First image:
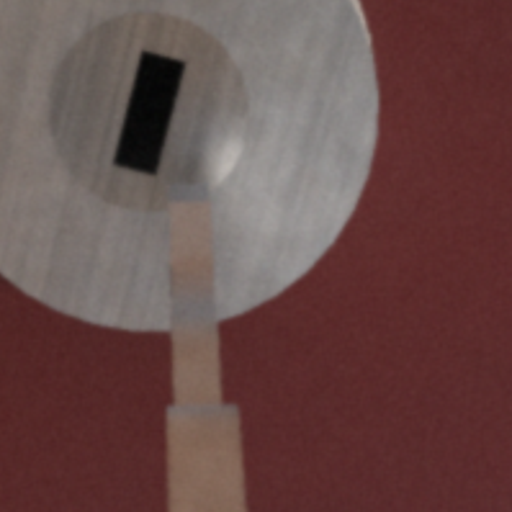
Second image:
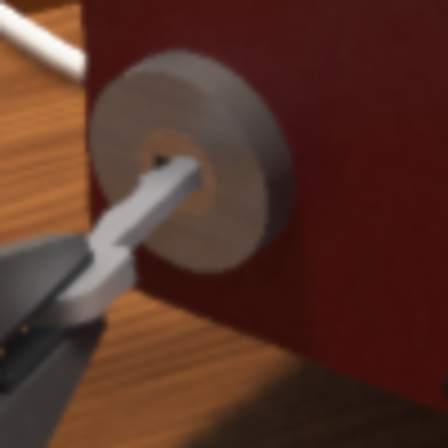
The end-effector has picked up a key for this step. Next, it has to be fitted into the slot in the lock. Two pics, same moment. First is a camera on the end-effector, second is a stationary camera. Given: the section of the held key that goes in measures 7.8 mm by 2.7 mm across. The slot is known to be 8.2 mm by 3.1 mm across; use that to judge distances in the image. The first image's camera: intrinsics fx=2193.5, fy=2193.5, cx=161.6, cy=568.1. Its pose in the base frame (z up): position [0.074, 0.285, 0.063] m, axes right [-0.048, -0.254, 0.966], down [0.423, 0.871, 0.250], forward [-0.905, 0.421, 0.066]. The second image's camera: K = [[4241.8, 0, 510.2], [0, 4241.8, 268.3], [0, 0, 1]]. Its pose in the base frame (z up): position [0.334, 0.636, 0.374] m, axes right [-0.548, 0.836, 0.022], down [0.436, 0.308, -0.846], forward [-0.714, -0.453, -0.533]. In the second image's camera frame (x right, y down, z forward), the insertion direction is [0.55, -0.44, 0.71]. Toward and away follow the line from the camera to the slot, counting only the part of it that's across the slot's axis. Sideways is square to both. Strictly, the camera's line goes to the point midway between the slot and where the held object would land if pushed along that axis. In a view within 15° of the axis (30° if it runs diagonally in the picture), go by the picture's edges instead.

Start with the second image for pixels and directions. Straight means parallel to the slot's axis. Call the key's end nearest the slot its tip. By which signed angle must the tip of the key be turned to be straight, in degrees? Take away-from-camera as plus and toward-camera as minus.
-15°
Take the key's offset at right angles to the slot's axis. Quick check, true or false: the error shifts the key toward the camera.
True
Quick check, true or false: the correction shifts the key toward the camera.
False
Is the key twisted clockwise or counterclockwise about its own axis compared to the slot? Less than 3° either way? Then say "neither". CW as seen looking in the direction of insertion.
Counterclockwise
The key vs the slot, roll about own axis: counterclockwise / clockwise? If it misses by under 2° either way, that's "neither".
Counterclockwise
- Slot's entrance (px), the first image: (148, 113)
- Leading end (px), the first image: (188, 198)
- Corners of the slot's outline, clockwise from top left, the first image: (141, 49), (186, 61), (155, 176), (112, 164)
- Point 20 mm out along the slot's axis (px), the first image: (131, 191)
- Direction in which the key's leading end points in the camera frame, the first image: [-0.01, -0.64, 0.77]
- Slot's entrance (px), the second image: (177, 171)
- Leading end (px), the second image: (184, 166)
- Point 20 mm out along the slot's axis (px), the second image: (89, 232)
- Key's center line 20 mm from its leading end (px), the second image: (125, 220)
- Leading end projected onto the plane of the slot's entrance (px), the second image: (199, 156)
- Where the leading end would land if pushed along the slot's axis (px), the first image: (189, 184)
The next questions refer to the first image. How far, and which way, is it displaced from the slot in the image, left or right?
3 mm right
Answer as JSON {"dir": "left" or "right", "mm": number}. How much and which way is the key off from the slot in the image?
{"dir": "right", "mm": 3}
